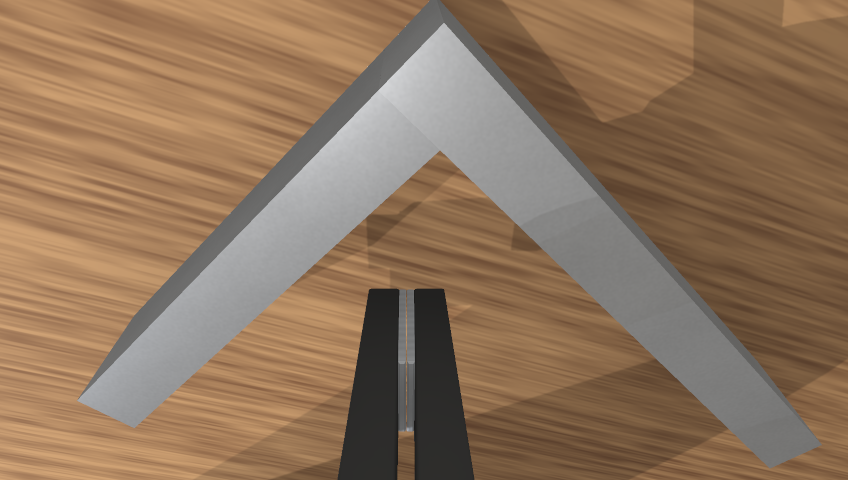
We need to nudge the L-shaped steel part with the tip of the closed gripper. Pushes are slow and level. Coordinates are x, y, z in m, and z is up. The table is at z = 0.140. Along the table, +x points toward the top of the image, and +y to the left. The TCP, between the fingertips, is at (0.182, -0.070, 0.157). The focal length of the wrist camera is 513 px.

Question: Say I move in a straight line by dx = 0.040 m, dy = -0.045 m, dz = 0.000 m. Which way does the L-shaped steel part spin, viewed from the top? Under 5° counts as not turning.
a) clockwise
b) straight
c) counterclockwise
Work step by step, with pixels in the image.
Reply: The push goes from (406, 323) to (631, 165).
In the image, it goes mostly right.
The center of mass is at (477, 263). Projected to the push's height, it's at (479, 270).
The push's line passes through the center of mass.
Pushing right, through the center of mass, slides it with almost no turn.
Answer: b

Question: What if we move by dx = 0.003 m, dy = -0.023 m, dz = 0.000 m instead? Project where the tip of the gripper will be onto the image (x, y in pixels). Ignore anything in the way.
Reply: (504, 312)

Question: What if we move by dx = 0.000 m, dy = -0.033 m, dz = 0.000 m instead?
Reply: (546, 320)

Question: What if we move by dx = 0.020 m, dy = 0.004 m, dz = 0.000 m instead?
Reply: (386, 255)
